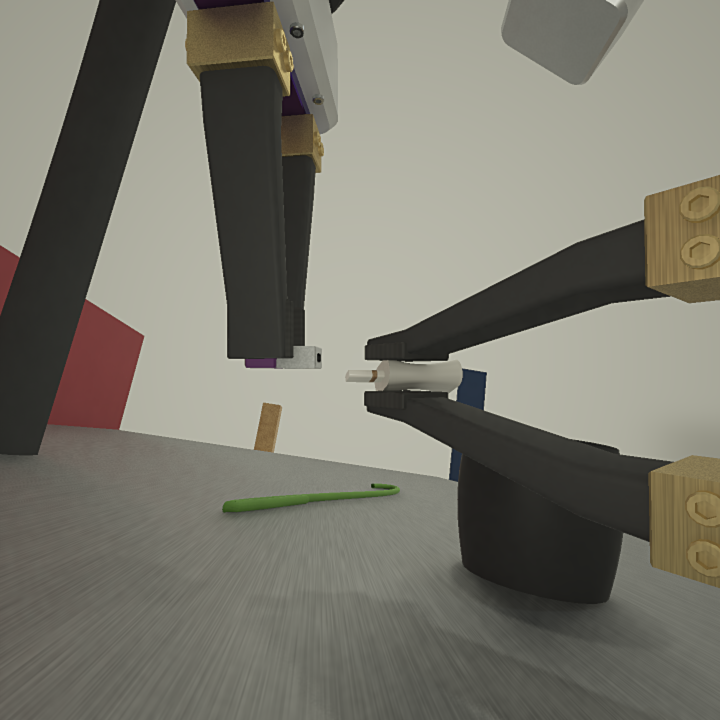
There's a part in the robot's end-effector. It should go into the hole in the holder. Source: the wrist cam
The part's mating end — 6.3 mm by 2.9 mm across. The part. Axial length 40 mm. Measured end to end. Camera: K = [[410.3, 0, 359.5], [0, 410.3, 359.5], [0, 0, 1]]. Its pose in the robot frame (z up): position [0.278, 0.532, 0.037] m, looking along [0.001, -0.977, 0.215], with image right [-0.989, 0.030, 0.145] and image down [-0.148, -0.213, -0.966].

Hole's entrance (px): (319, 357)
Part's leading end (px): (347, 376)
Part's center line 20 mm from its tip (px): (400, 376)
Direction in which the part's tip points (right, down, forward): [-0.97, -0.02, -0.26]
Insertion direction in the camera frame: [-0.99, -0.01, 0.11]
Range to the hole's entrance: 14.8 cm
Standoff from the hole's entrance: 10 mm
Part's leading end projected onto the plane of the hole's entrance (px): (317, 375)
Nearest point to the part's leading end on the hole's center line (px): (347, 358)

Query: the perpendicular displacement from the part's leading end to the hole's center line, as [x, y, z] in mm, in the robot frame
[0.7, -0.3, 6.6]

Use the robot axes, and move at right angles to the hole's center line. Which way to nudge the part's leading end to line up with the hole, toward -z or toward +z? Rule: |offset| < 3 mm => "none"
+z

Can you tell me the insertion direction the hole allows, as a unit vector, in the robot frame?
[0.98, -0.13, -0.12]

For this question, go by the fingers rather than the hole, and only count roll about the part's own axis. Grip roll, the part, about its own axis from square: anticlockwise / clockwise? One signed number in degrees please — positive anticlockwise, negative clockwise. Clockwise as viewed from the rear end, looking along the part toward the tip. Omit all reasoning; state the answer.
-21.7

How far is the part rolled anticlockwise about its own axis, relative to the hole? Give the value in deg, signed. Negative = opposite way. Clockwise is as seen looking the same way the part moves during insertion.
-21.8

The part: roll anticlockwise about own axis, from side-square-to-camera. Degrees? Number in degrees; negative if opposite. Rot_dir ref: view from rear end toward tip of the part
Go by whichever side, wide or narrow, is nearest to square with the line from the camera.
-21.7

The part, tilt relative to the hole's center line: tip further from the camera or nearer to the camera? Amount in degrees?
21.2 deg nearer
